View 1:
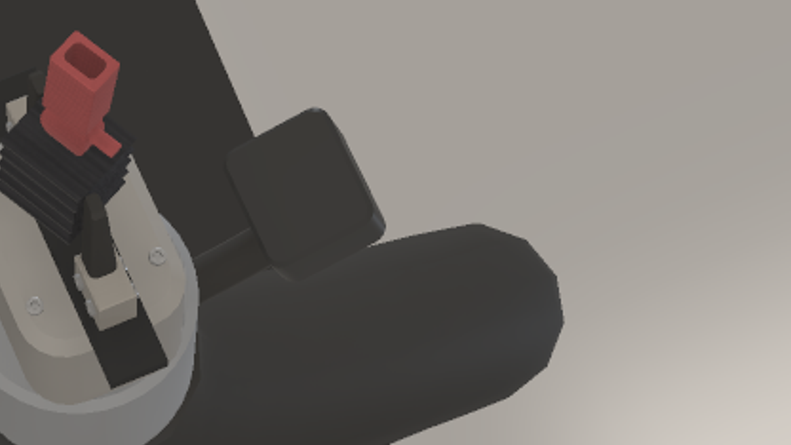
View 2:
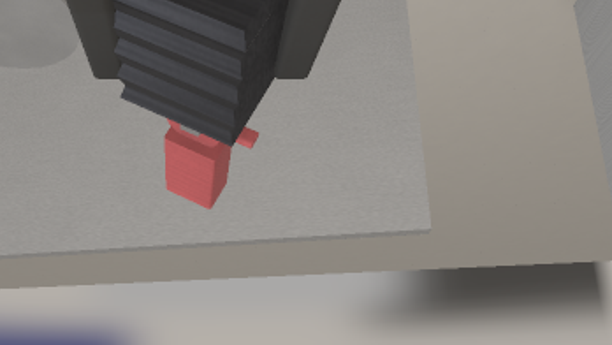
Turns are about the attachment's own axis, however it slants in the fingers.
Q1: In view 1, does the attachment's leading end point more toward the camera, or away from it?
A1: Toward
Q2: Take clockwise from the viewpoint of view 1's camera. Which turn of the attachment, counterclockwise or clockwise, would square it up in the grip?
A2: Clockwise
